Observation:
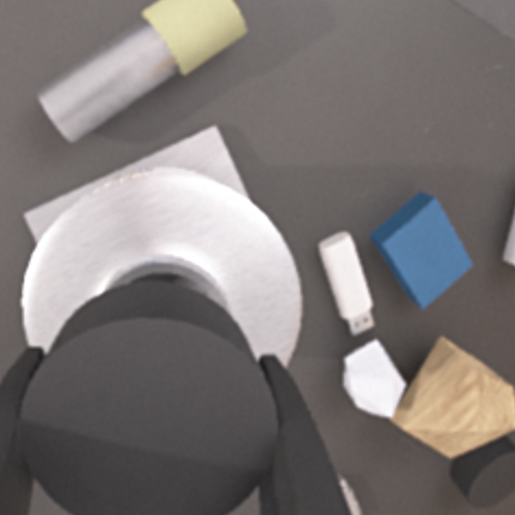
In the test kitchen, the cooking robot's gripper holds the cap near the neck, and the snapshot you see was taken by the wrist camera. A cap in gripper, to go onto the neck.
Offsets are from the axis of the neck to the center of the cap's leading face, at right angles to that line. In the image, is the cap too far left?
Yes
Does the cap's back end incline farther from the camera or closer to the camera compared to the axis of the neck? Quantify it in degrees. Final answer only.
0 degrees
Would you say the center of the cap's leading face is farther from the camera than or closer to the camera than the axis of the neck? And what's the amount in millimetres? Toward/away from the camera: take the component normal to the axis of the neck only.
closer, 0.7 mm
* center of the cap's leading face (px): [150, 380]
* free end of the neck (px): [162, 328]
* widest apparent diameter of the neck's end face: 135 px
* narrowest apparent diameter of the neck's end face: 126 px
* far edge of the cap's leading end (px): [147, 467]
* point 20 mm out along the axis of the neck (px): [161, 351]
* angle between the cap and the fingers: 29 degrees
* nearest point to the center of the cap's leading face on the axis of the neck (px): [161, 383]
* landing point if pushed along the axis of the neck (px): [154, 325]
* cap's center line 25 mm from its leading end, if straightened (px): [147, 433]
